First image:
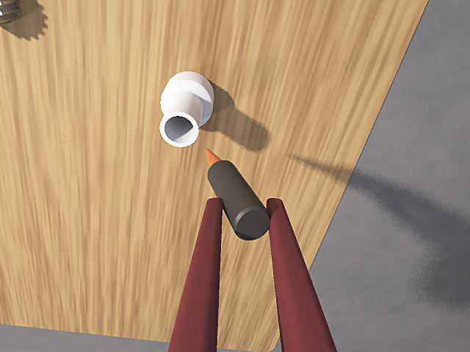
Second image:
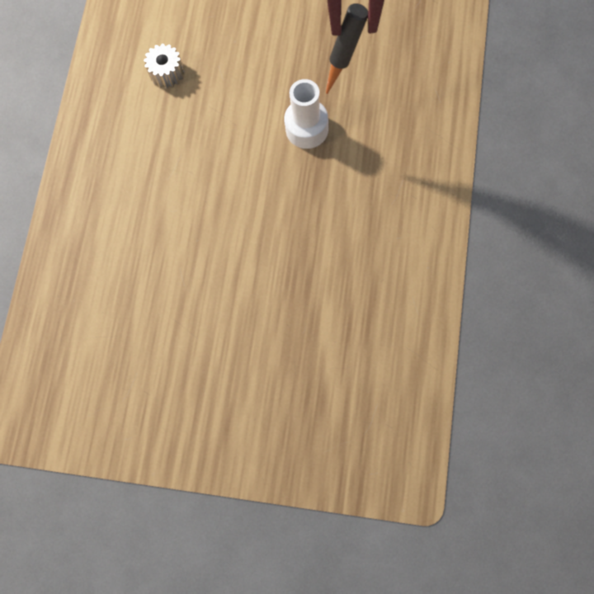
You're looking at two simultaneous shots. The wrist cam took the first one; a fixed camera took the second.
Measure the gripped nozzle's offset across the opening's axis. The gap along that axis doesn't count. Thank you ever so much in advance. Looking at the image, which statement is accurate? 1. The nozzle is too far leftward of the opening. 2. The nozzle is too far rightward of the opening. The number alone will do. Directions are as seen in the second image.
2
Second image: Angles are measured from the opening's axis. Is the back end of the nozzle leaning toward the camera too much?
No
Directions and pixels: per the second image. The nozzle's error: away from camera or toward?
Toward the camera.
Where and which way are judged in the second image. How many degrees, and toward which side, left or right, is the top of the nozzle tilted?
15.4 degrees, right
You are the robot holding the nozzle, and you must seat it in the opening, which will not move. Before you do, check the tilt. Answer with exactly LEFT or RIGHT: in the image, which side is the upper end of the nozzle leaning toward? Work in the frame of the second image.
RIGHT
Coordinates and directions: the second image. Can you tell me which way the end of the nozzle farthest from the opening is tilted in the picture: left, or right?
Right
